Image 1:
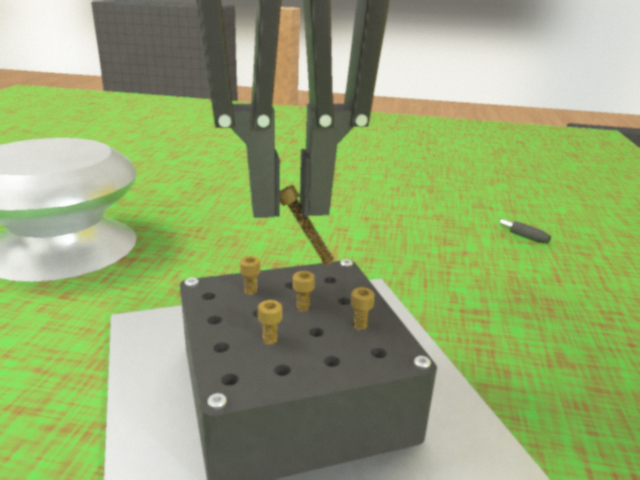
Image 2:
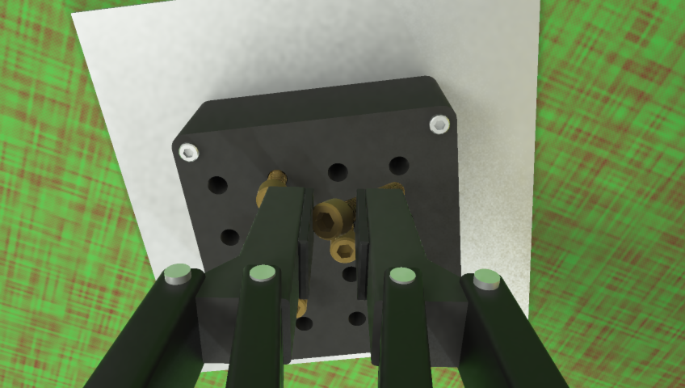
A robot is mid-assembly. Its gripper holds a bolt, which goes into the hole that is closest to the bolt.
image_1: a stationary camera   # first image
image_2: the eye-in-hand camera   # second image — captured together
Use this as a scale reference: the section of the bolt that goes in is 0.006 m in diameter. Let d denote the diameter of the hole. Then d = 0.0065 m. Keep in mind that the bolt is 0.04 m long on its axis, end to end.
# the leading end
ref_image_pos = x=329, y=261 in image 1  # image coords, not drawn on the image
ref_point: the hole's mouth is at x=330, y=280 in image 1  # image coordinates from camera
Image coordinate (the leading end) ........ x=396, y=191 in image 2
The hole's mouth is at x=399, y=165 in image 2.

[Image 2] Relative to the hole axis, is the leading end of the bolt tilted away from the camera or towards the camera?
Away
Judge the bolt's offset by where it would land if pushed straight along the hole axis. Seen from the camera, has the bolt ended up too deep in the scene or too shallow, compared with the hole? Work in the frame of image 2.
Too deep
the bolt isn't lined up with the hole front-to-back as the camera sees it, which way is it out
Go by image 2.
back, away from the camera
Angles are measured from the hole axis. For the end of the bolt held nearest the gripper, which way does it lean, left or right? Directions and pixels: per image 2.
left
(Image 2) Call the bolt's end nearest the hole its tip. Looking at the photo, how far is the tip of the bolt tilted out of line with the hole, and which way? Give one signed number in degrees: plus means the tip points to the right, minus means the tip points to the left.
26°
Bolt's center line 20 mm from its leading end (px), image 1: x=307, y=226
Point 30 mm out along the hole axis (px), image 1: x=333, y=223
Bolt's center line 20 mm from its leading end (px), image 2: x=364, y=204
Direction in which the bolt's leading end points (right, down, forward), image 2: [0.51, -0.19, 0.84]
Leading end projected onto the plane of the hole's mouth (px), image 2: x=392, y=175
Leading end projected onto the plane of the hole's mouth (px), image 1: x=328, y=283
